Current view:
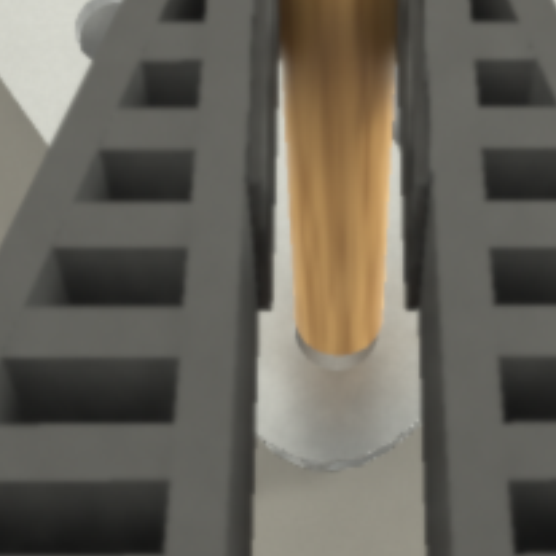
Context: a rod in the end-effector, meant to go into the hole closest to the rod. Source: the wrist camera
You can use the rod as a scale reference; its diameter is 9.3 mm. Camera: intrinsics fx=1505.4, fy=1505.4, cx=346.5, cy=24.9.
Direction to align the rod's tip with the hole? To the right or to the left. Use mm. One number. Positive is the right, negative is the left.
-0.3
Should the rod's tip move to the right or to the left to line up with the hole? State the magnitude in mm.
left, 0.3 mm
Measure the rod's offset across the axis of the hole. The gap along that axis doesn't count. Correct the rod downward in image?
No
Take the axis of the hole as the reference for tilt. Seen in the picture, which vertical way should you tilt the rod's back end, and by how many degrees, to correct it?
Down, 18.2°
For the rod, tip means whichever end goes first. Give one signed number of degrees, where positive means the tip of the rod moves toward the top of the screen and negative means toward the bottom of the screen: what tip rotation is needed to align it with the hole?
18.2
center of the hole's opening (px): (336, 327)
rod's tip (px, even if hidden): (338, 319)
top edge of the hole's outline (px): (336, 285)
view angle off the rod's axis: 26.4 degrees
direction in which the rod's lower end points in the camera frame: [0.00, 0.61, 0.79]
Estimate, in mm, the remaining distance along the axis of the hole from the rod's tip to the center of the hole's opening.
Can't tell exactly from nearly end-on: probably 20 to 40 mm. A side view would help.
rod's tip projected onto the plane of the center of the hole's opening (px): (338, 353)
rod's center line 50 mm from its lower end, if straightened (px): (338, 222)
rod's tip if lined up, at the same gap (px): (336, 289)
